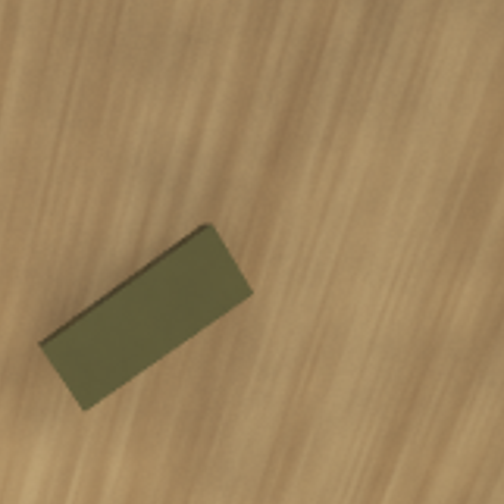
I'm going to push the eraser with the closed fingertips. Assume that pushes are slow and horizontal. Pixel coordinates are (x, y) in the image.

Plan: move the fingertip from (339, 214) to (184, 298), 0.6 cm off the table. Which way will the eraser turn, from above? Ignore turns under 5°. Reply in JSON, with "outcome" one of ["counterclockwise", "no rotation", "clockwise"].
{"outcome": "no rotation"}
